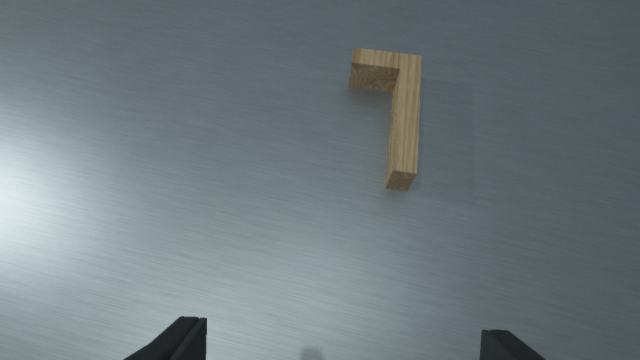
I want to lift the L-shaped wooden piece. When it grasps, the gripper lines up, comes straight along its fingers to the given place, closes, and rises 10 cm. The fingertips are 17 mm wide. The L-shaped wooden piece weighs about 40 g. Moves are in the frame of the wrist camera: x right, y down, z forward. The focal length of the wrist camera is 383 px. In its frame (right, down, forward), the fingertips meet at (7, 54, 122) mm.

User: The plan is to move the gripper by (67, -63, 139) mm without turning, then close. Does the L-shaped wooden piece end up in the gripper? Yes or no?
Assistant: Yes

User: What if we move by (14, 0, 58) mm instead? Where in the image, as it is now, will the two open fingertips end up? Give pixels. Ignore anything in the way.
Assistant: (272, 290) and (457, 298)

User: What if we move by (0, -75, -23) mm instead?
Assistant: (180, 89) and (516, 104)

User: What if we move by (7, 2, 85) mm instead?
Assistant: (266, 279) and (426, 286)

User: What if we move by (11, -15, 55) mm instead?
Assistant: (265, 258) and (453, 267)
